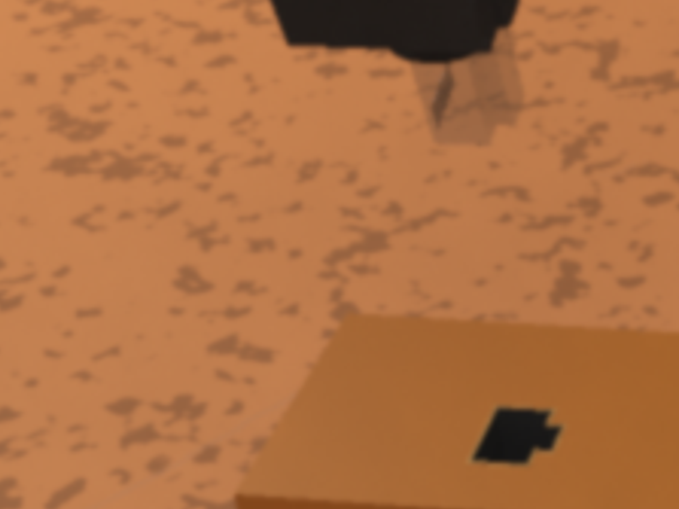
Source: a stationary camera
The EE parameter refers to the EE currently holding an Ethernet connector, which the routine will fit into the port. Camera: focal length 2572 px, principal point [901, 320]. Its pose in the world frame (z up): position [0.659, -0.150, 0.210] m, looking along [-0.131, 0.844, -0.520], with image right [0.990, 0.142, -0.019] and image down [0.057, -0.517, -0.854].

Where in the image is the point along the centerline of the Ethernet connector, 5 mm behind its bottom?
[465, 79]
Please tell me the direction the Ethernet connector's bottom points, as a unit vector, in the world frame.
[0.01, 0.32, -0.95]
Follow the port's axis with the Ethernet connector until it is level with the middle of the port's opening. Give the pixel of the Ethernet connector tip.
[512, 435]
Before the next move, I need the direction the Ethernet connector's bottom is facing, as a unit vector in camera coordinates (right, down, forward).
[0.07, 0.64, 0.76]
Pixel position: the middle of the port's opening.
[512, 435]
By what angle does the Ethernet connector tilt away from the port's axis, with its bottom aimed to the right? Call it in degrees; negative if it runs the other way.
7
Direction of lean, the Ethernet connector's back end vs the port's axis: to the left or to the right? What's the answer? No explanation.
left
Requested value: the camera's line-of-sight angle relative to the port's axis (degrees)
57°
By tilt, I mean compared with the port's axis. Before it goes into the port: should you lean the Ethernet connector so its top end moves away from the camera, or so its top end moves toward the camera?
away
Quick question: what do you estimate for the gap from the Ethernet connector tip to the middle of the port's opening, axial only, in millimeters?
45.1 mm
